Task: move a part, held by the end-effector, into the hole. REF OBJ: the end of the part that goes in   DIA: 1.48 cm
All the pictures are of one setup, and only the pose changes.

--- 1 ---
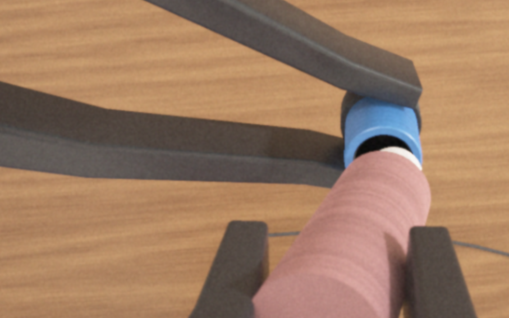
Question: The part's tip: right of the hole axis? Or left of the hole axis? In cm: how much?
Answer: Right, 0.27 cm
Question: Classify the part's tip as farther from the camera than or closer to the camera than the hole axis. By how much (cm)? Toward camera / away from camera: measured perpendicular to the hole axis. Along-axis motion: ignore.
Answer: Farther, 0.09 cm
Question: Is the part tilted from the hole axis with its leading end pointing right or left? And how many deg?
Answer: Right, 9°
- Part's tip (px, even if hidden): (394, 174)
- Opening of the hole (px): (383, 161)
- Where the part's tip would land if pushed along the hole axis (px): (393, 163)
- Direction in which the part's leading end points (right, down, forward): [0.19, -0.26, 0.95]

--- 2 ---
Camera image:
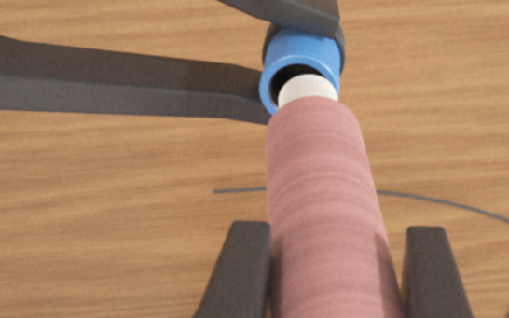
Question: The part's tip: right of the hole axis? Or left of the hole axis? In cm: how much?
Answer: Right, 0.25 cm
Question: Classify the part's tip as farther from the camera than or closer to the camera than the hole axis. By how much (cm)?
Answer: Closer, 0.20 cm
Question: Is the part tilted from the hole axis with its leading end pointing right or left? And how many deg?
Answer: Left, 7°
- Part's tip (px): (307, 99)
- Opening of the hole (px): (298, 91)
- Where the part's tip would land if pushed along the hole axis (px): (309, 86)
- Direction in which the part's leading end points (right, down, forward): [-0.11, -0.54, 0.84]

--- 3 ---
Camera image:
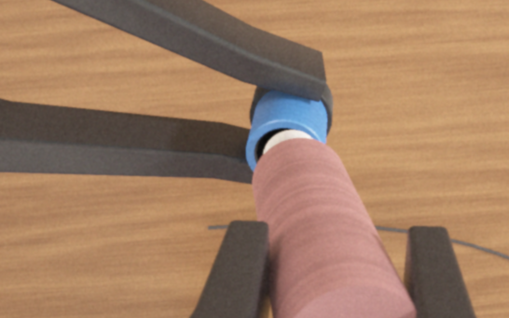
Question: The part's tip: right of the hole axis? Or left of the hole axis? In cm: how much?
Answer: Right, 0.16 cm
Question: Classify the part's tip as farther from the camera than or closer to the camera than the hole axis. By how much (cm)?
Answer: Closer, 0.11 cm
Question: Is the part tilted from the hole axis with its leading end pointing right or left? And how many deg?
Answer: Left, 8°
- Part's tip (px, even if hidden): (291, 156)
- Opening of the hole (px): (285, 155)
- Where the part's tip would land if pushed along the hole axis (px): (291, 152)
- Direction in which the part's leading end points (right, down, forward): [-0.18, -0.32, 0.93]

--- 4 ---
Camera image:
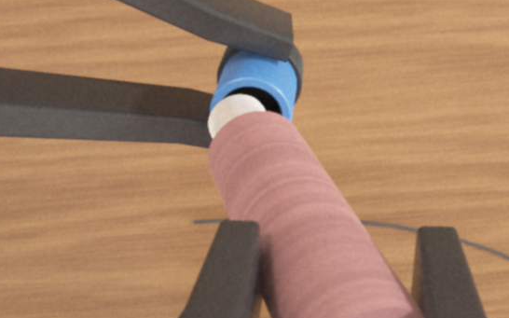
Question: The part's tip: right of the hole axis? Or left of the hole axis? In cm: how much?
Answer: Left, 0.29 cm
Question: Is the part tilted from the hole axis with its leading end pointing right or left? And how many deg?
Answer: Left, 19°
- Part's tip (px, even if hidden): (237, 120)
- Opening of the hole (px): (250, 115)
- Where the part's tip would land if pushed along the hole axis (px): (238, 114)
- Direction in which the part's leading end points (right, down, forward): [-0.35, -0.45, 0.82]

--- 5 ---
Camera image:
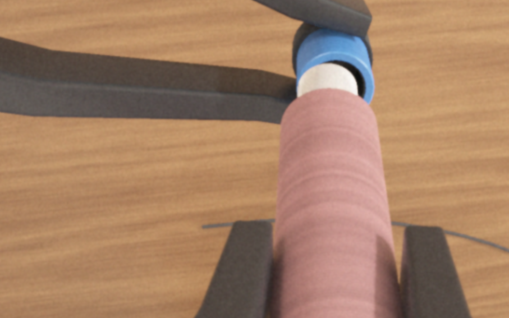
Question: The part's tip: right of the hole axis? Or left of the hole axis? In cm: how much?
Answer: Left, 0.22 cm
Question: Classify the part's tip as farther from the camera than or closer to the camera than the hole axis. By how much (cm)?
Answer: Closer, 0.54 cm
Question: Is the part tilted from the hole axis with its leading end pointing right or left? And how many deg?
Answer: Right, 1°
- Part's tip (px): (327, 88)
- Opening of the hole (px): (335, 88)
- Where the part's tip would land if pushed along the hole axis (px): (325, 70)
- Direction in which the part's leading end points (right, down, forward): [-0.04, -0.58, 0.82]

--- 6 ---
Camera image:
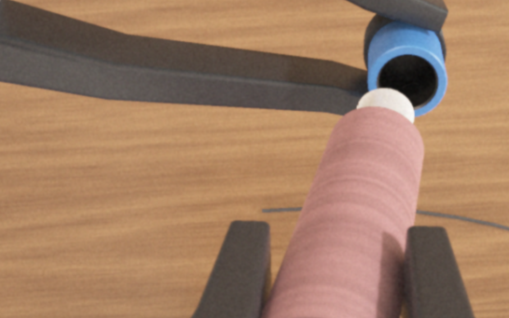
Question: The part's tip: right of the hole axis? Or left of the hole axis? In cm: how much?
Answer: Left, 0.62 cm
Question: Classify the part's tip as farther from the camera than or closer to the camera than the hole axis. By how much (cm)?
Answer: Farther, 0.37 cm
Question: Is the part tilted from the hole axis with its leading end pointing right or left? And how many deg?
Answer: Right, 7°
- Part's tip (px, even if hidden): (385, 113)
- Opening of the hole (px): (407, 83)
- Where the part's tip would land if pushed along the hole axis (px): (384, 97)
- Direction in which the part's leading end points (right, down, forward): [0.16, -0.48, 0.86]

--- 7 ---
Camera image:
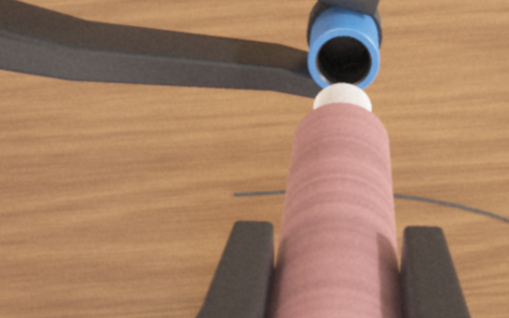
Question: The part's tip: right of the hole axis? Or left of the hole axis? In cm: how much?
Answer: 0.00 cm
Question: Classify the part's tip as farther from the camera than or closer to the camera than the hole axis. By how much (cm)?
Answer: 0.00 cm
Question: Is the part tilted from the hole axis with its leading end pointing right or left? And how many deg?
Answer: 0°
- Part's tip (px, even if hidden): (342, 108)
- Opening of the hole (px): (343, 62)
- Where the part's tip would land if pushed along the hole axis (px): (343, 62)
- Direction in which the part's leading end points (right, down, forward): [0.01, -0.50, 0.86]

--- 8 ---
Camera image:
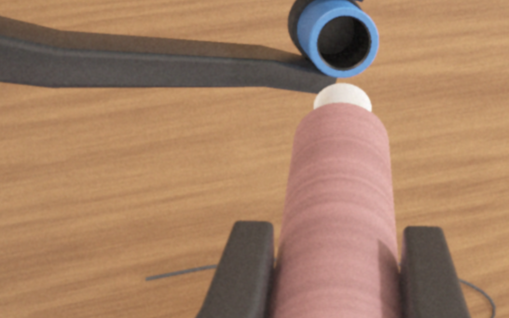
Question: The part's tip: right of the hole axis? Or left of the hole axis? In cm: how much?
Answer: Left, 0.77 cm
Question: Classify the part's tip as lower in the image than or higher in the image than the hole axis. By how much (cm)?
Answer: Lower, 0.96 cm
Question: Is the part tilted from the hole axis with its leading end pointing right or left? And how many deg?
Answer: Right, 14°
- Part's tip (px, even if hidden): (342, 108)
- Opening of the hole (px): (344, 43)
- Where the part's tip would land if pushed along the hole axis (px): (318, 77)
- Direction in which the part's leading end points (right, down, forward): [0.01, -0.50, 0.86]
